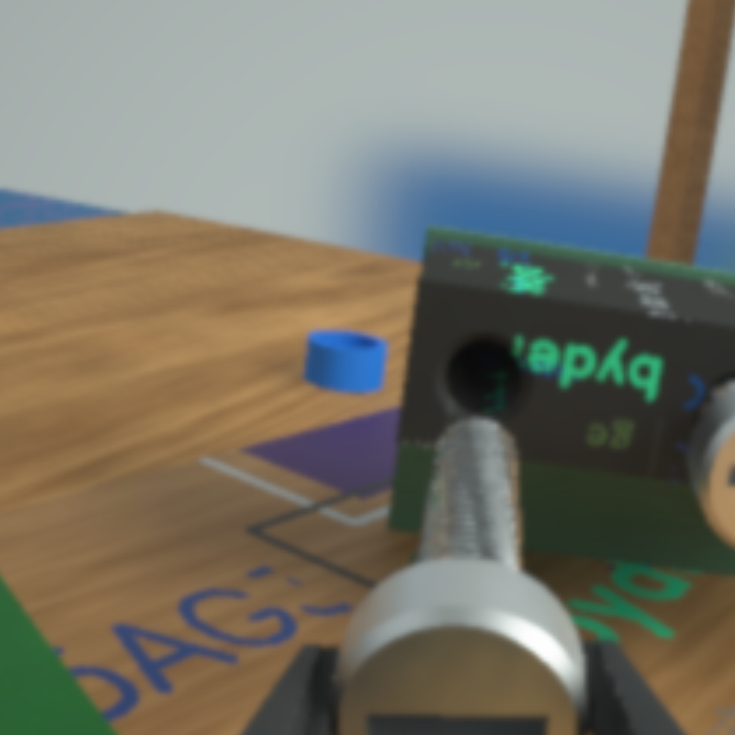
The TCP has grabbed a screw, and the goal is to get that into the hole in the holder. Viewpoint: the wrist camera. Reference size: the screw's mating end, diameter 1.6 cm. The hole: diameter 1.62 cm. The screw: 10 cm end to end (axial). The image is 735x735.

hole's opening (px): [484, 380]
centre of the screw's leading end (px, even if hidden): [476, 455]
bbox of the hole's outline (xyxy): [444, 341, 523, 417]
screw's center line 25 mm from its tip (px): [473, 500]
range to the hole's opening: 23.4 cm

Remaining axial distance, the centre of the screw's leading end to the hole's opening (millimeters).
Unclear when looking along the axis: probably 0 to 22 mm. A look from the side would settle it.
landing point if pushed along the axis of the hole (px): [478, 432]
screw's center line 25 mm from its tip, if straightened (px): [472, 500]

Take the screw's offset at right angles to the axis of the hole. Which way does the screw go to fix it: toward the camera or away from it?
Toward the camera, 11.3 mm.

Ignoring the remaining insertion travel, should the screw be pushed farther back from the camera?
No.

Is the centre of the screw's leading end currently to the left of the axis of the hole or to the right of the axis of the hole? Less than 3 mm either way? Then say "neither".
neither
